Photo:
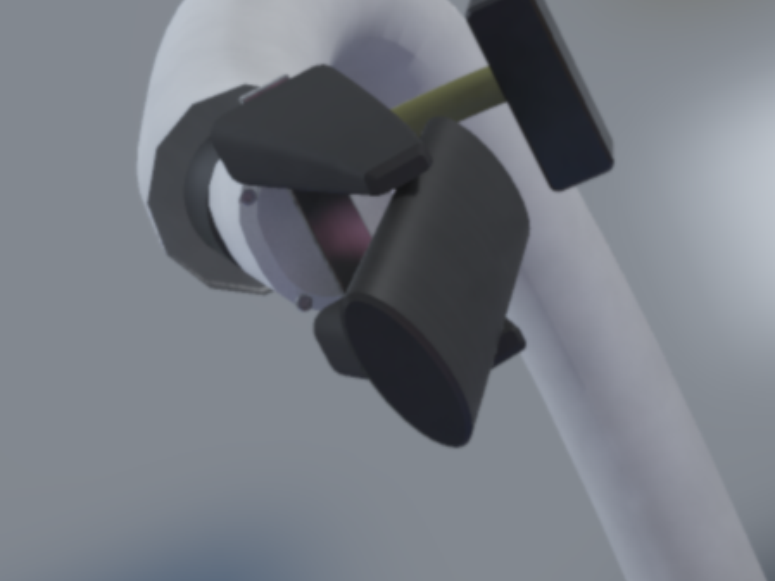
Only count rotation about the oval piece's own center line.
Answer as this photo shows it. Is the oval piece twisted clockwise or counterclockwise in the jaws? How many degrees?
counterclockwise, 7°
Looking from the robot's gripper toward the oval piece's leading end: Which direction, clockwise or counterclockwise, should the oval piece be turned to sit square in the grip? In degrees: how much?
counterclockwise, 7°
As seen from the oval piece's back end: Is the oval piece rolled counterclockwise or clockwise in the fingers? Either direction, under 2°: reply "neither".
clockwise
